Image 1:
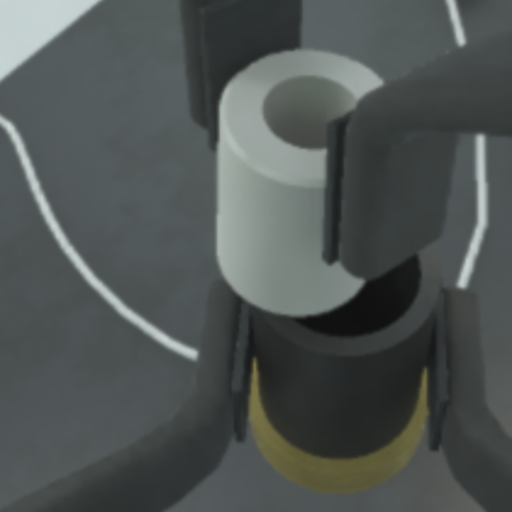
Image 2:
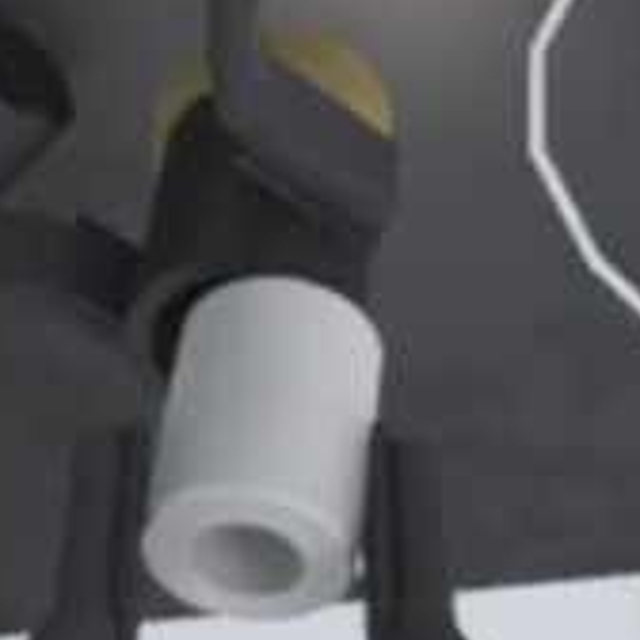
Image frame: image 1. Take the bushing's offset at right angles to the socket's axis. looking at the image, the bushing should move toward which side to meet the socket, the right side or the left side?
the right side

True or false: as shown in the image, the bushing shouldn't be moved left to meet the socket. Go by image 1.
True

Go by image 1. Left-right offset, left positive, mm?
6 mm

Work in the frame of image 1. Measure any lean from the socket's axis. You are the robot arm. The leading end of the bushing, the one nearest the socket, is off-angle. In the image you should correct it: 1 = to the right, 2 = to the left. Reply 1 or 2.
1

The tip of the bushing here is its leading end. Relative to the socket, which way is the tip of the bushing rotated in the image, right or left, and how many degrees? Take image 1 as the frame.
Left, 5 degrees

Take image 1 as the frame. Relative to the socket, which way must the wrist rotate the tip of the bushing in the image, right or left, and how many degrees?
Right, 5 degrees
